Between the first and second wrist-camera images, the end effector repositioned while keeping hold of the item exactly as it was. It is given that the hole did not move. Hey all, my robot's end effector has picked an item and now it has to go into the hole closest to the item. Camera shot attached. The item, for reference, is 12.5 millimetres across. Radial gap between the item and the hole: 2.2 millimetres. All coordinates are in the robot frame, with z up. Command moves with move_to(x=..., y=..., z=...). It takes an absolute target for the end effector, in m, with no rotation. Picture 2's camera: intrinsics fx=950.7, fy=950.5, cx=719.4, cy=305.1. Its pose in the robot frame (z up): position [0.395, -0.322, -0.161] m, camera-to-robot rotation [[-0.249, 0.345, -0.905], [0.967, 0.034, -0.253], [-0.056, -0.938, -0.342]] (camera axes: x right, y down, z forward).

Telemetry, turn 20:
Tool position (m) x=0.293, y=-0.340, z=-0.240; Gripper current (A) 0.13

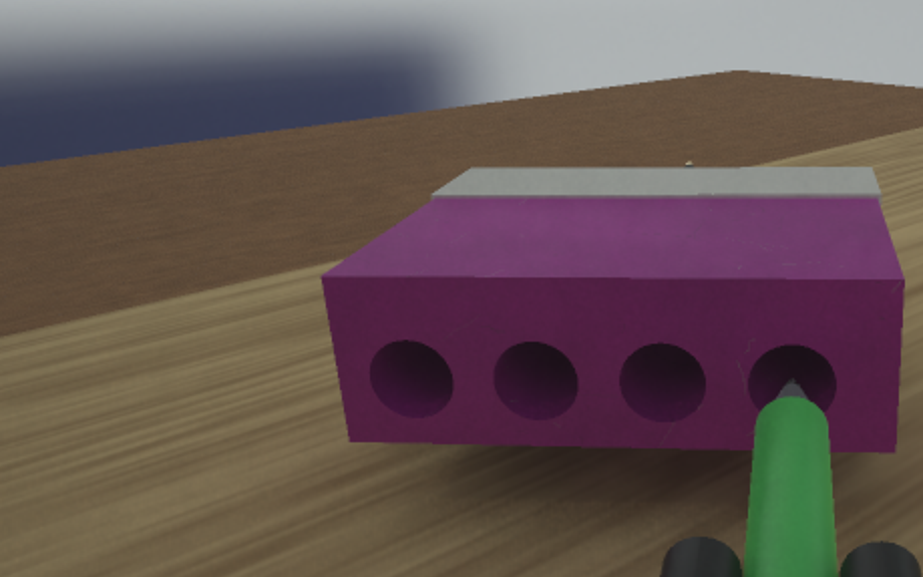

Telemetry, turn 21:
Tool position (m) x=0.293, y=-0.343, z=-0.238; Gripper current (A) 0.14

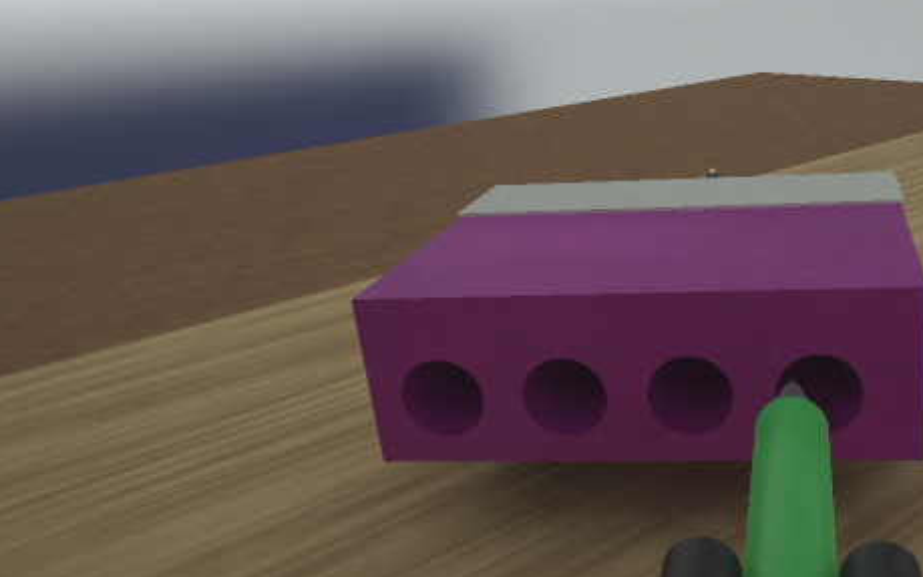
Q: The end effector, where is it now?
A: x=0.293, y=-0.343, z=-0.238
